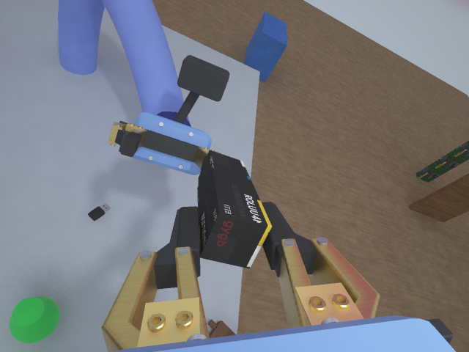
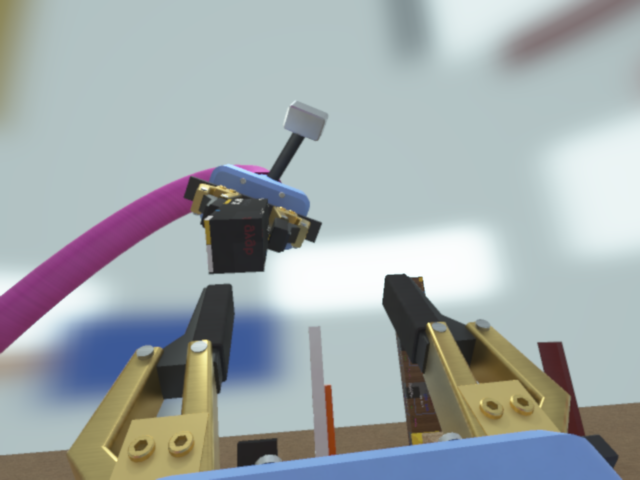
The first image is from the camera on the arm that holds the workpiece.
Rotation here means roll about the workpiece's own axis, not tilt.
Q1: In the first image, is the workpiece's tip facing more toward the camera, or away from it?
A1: away
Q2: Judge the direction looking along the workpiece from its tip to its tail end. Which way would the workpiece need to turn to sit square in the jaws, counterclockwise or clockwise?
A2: clockwise
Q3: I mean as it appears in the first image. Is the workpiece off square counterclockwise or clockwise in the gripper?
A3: clockwise
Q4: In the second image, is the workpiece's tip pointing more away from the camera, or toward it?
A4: toward
